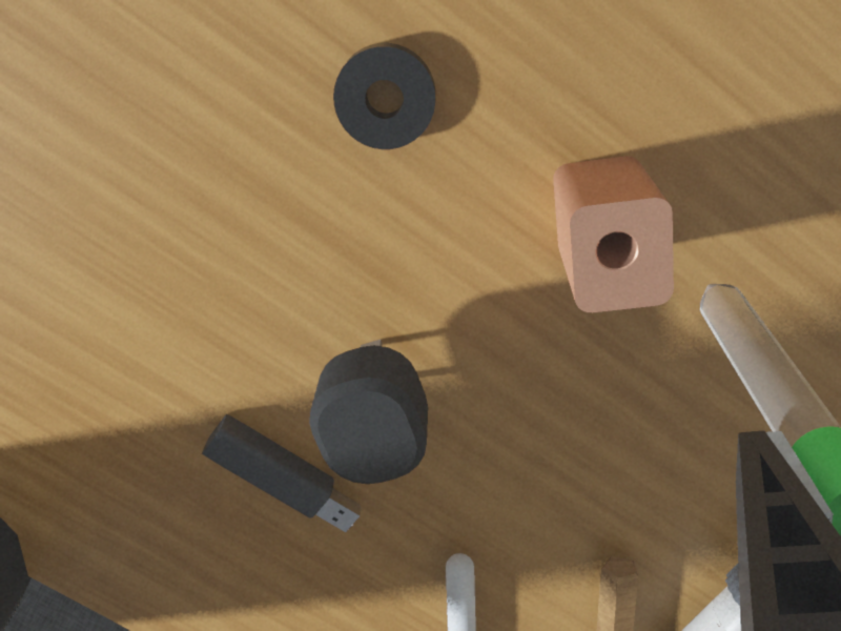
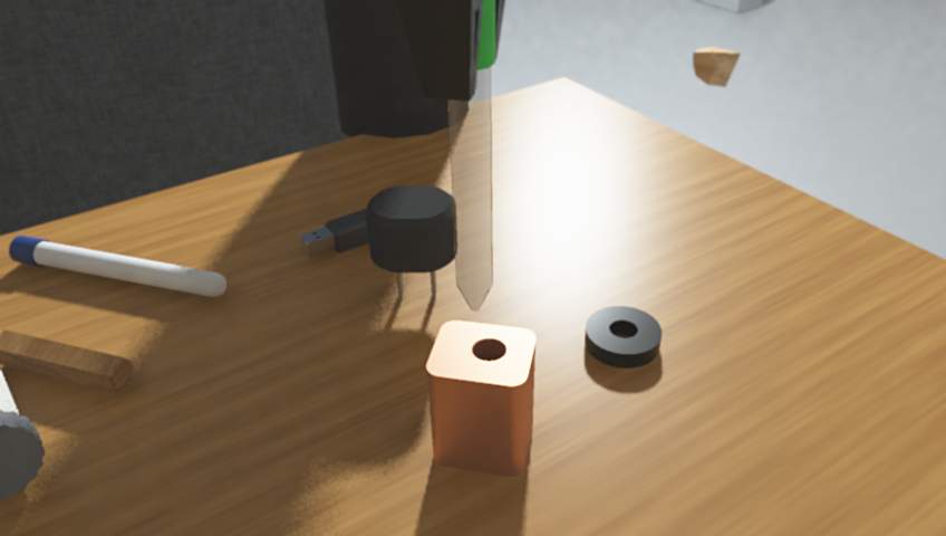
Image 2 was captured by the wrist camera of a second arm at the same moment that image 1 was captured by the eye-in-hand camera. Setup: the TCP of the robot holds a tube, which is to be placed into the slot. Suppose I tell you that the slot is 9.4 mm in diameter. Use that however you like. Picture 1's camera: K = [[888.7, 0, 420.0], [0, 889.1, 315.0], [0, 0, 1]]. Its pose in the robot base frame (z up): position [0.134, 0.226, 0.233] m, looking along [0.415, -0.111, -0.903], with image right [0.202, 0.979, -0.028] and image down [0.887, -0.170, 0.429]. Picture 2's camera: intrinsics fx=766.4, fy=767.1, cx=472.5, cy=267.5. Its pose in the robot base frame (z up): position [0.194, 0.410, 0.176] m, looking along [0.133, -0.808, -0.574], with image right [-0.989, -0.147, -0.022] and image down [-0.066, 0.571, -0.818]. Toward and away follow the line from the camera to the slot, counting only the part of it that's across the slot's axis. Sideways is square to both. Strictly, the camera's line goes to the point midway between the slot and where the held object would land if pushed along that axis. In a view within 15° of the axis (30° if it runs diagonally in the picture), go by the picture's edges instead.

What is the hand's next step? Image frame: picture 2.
Move the tube 3.4 mm right and 14.8 mm away from the camera. Then push it straight in.
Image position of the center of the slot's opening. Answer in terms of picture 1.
[616, 250]
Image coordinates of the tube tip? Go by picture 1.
[711, 288]
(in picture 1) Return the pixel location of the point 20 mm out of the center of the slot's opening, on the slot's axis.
[632, 284]
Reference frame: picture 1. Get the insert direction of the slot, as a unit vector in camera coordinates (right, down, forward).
[0.03, -0.43, 0.90]
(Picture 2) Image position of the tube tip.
[475, 308]
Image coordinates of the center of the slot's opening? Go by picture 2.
[489, 349]
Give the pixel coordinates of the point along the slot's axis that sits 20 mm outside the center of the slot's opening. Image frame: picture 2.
[488, 291]
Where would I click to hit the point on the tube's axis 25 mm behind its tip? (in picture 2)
[473, 220]
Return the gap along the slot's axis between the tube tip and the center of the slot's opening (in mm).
26.0 mm
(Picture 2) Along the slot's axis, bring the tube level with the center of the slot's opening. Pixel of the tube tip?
[477, 387]
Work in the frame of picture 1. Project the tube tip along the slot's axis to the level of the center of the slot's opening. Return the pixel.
[681, 243]
